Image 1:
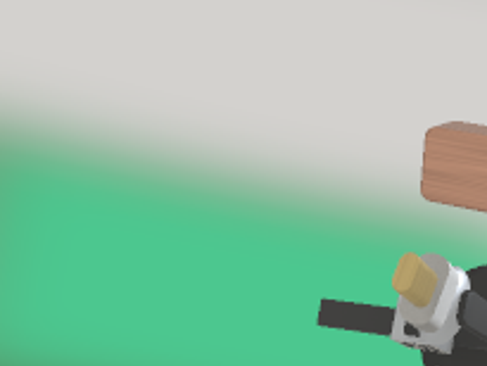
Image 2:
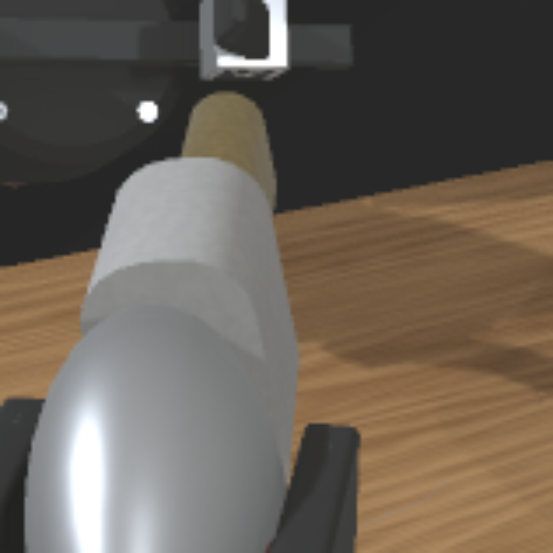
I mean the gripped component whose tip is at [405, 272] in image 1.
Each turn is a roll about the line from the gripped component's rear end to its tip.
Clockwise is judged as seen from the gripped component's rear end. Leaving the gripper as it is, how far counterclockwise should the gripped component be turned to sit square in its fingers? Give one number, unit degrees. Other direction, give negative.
-10
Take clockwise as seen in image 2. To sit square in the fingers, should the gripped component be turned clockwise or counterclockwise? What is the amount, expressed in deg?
10° clockwise
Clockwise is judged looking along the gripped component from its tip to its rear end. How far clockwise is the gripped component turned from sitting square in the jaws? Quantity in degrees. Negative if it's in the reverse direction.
+10
